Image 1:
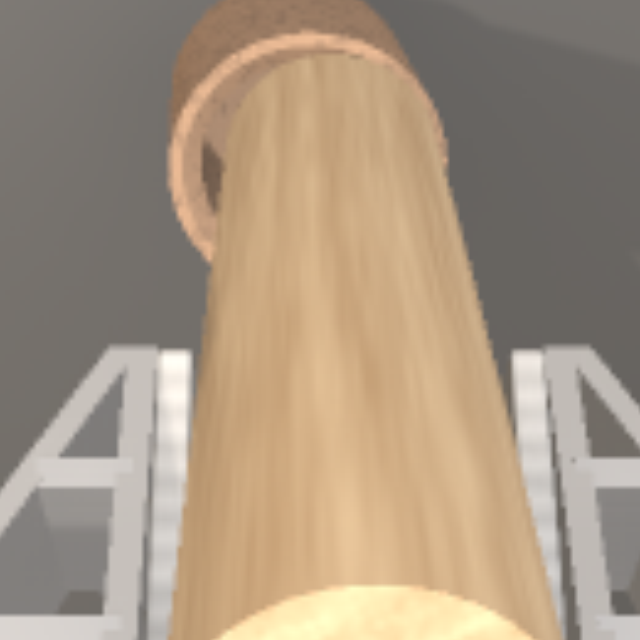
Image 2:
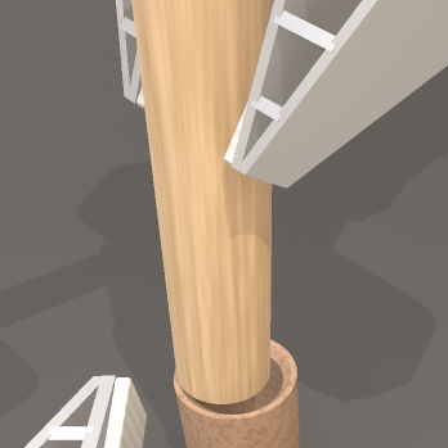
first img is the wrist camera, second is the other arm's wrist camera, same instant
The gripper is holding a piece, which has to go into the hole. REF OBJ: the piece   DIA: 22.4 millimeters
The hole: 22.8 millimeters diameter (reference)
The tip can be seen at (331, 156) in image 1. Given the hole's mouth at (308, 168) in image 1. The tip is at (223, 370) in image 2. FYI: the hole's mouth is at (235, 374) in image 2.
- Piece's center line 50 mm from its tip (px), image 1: (344, 352)
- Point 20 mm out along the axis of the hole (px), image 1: (323, 228)
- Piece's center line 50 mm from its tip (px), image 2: (213, 187)
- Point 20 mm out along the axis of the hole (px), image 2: (227, 309)
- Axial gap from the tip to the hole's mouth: 0.0009 m
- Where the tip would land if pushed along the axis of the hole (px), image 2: (224, 372)
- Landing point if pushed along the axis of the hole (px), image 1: (330, 153)
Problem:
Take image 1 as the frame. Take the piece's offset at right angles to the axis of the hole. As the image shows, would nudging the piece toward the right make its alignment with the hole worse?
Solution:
Yes
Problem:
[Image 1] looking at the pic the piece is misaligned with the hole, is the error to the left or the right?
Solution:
to the right
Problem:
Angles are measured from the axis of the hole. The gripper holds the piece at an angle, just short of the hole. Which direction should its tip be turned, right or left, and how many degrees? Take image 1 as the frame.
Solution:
Left, 4 degrees
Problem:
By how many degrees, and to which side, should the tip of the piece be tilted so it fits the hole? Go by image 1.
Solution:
4° to the left
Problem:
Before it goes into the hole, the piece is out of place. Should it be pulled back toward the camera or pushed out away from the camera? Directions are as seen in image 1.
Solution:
Pushed out
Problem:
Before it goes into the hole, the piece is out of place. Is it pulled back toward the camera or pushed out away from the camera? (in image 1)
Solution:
Pulled back
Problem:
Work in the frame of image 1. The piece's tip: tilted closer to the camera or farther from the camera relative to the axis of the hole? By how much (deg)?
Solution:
Closer, 1 degree
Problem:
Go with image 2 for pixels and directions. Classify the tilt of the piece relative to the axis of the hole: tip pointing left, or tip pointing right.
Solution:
Left
